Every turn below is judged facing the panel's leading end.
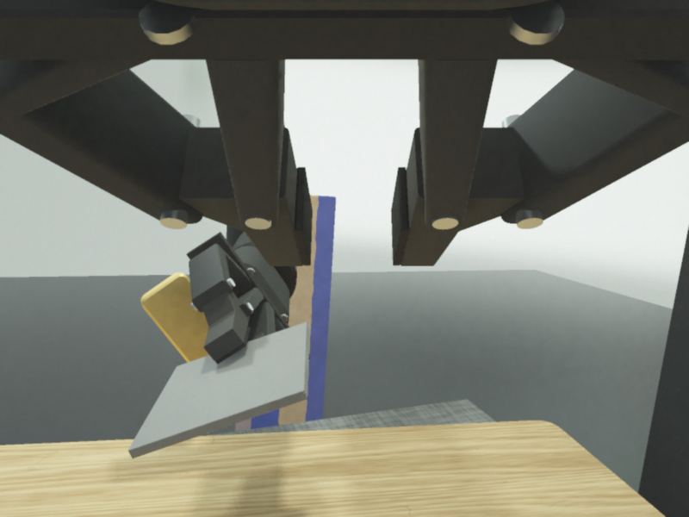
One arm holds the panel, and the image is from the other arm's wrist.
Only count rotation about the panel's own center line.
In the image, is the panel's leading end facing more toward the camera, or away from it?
toward
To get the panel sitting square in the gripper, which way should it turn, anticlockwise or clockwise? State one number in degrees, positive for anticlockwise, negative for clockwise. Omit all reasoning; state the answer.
13
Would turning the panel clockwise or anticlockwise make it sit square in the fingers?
anticlockwise
